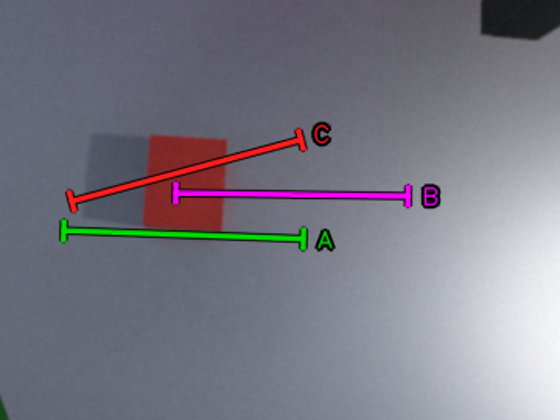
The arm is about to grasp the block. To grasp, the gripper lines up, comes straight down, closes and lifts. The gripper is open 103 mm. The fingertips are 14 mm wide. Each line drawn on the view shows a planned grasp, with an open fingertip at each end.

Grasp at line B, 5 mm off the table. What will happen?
A finger hits the block on the way in.
